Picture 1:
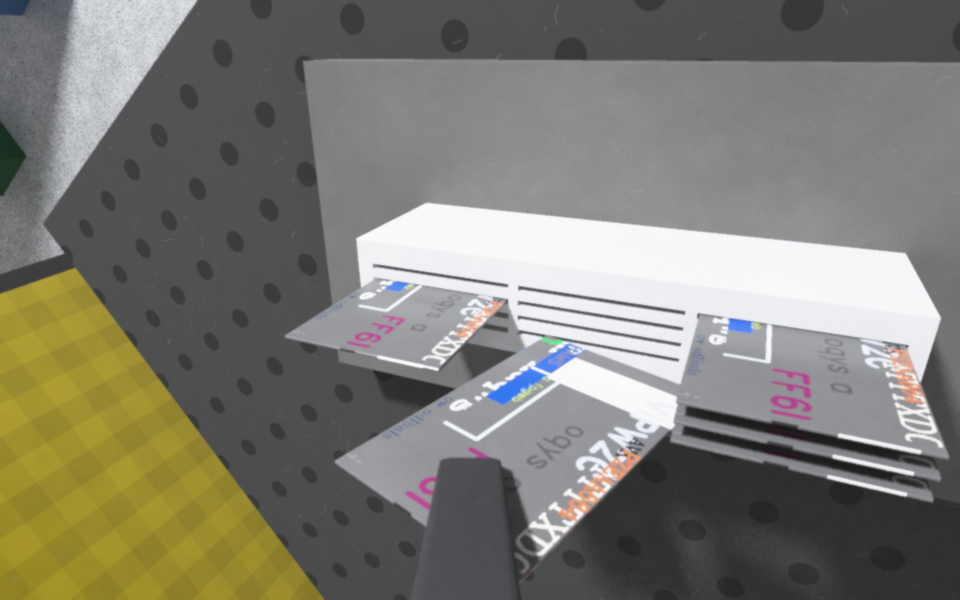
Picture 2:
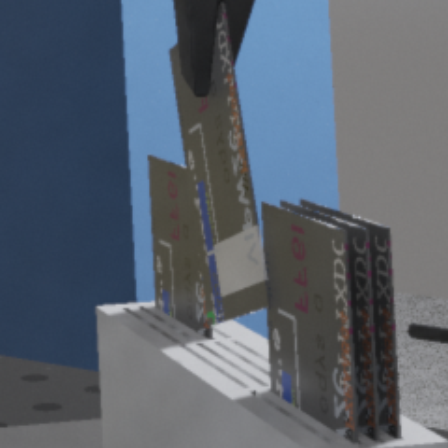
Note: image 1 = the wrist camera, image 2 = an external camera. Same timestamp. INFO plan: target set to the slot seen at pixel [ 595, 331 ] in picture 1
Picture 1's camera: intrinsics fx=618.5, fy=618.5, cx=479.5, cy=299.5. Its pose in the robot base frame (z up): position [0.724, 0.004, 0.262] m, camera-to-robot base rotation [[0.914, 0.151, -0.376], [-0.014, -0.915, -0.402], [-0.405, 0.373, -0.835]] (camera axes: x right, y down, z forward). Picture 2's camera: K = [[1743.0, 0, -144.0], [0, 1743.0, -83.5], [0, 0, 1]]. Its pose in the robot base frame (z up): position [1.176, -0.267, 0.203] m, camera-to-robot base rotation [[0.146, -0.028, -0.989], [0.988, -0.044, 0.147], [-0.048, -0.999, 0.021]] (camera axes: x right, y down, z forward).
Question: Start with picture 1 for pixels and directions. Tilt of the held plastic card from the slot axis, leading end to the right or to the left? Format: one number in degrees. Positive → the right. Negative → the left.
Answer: 16

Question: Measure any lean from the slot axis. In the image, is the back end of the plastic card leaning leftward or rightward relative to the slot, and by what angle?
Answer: Leftward, 16°
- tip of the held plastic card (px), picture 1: (619, 362)
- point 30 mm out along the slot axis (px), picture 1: (569, 373)
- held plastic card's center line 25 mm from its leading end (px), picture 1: (574, 396)
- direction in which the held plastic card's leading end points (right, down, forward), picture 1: [0.66, -0.31, 0.69]
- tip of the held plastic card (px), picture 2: (238, 317)
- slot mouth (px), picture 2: (230, 363)
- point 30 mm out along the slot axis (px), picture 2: (225, 260)
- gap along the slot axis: 15.9 mm
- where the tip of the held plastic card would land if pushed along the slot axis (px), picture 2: (241, 373)
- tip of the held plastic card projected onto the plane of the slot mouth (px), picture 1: (630, 340)
